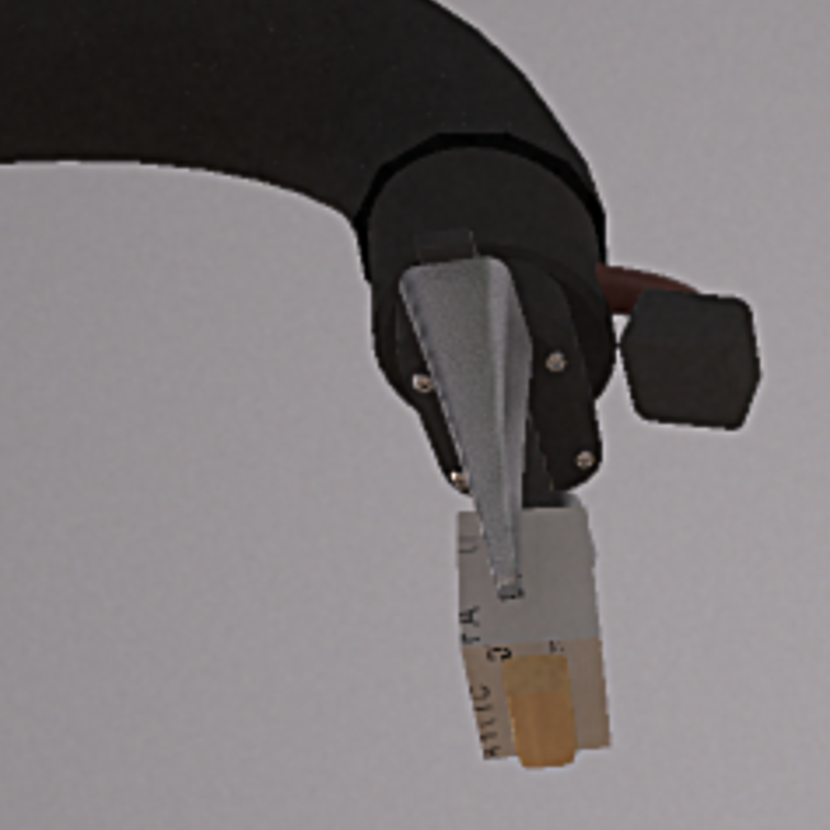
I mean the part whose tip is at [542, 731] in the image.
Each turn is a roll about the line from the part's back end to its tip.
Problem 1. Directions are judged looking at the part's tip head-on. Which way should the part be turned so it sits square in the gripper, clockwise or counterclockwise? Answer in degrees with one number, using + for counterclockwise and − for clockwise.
9

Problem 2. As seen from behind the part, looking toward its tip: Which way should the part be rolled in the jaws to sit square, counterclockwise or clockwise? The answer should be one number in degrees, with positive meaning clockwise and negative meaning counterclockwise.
9

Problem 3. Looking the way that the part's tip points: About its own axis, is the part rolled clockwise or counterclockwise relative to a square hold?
Counterclockwise

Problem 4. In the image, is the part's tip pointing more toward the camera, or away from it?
Toward

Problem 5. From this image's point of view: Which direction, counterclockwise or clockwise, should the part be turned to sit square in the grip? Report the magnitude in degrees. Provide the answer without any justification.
Counterclockwise, 9°
